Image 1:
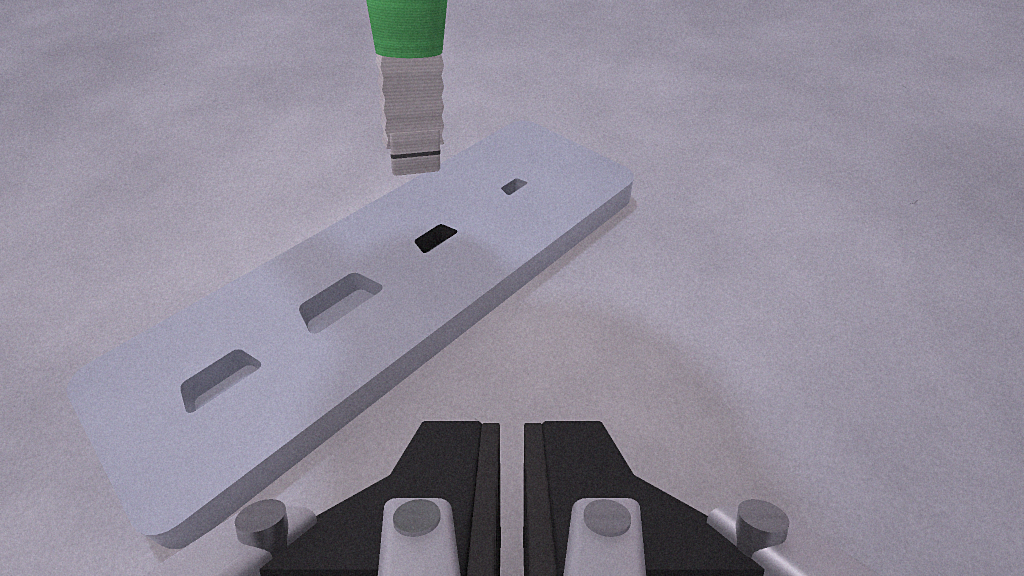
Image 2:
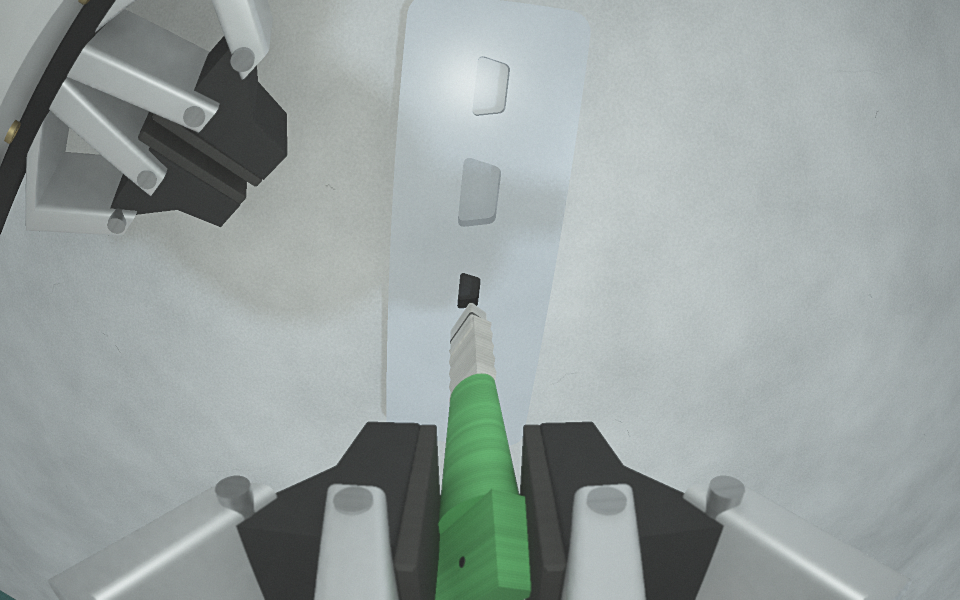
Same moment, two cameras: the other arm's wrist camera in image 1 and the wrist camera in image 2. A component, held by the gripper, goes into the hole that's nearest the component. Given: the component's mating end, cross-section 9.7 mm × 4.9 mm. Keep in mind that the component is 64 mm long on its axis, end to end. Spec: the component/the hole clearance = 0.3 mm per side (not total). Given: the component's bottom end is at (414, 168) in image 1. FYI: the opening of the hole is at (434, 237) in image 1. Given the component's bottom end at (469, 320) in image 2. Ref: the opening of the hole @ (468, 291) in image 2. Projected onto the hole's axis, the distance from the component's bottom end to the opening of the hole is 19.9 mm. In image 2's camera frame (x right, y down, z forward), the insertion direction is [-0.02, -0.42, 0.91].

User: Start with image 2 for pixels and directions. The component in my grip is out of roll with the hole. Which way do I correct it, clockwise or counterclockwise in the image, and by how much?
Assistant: Counterclockwise, by 23°.
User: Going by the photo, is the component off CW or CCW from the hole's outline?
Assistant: It's off 23° CW.
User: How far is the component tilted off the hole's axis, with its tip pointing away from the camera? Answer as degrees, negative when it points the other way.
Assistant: -12
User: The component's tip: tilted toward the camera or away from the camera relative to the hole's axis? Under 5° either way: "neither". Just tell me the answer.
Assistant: toward
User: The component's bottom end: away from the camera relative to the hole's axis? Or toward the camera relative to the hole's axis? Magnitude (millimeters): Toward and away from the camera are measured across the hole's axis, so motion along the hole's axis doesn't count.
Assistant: 2 mm toward
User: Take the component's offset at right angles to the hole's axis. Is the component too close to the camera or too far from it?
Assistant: Too close
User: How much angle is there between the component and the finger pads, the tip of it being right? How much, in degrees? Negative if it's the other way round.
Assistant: -3
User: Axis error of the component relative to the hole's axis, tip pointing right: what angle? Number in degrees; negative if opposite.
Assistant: -2
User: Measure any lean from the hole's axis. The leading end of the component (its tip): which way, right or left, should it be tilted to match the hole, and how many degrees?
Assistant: Right, 2°
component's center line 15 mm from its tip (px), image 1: (411, 92)
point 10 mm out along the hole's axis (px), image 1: (428, 203)
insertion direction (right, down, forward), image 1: [0.03, 0.67, 0.74]
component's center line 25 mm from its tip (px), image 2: (472, 405)
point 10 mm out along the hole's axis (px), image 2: (468, 308)
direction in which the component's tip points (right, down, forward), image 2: [-0.04, -0.60, 0.80]
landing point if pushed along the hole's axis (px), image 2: (469, 285)
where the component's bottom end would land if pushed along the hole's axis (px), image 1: (428, 241)
